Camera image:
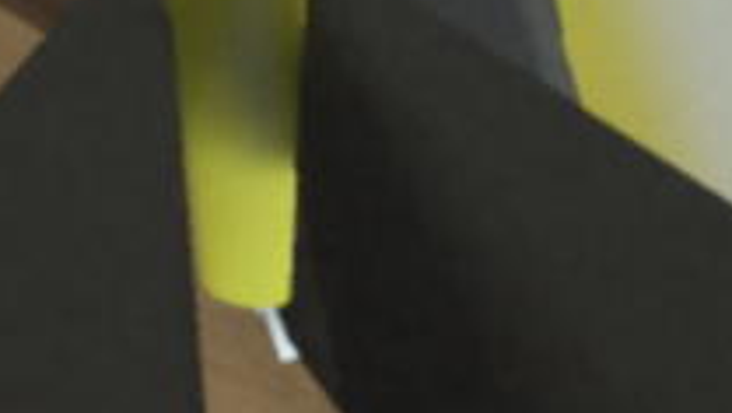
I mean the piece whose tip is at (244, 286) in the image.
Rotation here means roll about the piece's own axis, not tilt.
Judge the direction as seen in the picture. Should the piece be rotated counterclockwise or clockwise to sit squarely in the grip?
Counterclockwise
